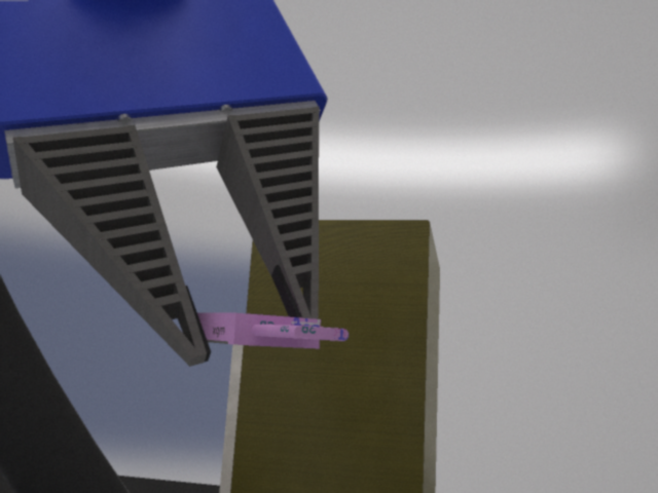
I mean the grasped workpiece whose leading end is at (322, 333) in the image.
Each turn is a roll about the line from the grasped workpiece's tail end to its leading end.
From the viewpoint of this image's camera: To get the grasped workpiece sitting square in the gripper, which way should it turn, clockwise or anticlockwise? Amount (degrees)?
18° anticlockwise
